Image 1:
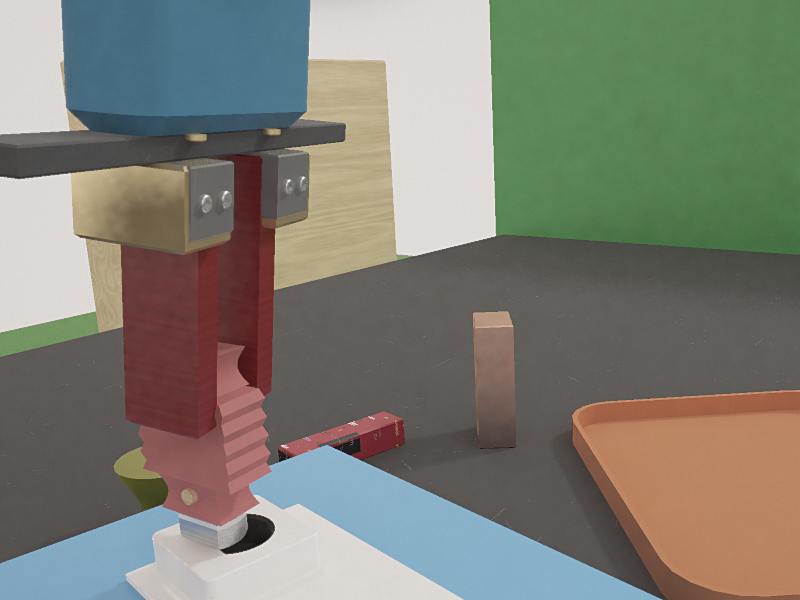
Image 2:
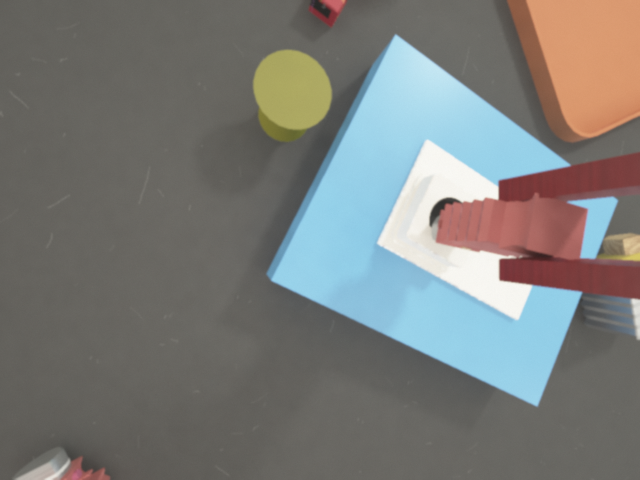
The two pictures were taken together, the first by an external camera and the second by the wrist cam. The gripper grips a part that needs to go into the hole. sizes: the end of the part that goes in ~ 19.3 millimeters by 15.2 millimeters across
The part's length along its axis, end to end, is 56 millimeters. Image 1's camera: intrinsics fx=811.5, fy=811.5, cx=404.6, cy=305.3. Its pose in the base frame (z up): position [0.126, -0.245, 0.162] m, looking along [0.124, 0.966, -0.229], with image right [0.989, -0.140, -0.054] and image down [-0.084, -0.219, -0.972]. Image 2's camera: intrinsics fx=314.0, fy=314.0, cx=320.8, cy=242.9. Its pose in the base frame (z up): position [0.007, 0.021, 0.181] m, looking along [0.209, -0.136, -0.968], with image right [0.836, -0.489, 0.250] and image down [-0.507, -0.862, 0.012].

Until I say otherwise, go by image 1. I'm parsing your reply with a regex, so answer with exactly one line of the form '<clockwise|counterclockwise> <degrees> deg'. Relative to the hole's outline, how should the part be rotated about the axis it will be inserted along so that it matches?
clockwise 15.6 deg

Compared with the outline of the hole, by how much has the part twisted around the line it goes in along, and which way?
Anticlockwise, 15.6°.

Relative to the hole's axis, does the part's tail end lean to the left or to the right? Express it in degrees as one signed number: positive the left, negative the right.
0.0

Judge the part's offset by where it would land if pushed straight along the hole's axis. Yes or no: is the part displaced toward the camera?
Yes

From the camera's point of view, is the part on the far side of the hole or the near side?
The near side

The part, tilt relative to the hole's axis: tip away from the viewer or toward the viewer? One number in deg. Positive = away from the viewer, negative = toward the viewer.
0.0
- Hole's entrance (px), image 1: (234, 533)
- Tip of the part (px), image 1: (214, 534)
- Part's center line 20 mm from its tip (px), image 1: (206, 471)
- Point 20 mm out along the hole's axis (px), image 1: (227, 470)
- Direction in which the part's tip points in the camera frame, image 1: [0.05, 0.97, 0.23]
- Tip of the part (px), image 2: (447, 232)
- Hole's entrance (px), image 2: (449, 220)
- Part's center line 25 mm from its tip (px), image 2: (486, 230)
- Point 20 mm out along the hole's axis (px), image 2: (479, 218)
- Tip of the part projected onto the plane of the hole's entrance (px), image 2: (445, 232)
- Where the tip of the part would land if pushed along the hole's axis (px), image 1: (215, 541)

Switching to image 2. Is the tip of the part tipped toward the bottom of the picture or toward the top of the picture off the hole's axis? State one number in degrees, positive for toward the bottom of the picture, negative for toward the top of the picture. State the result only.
0.0
